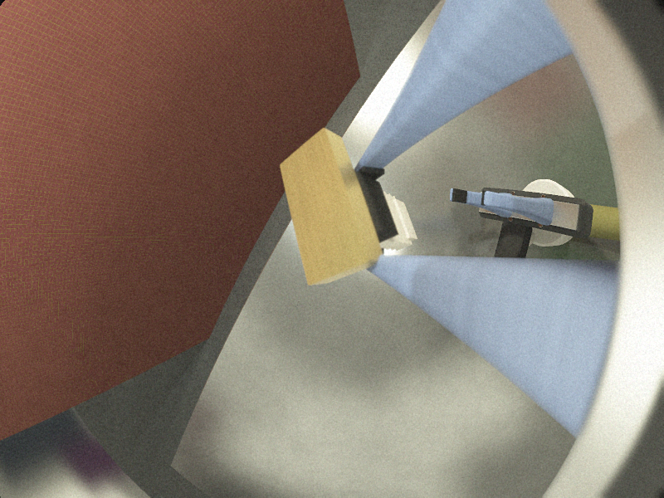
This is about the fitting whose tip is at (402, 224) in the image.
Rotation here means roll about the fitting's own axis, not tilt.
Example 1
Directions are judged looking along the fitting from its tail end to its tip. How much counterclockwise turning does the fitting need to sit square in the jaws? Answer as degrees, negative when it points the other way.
-21
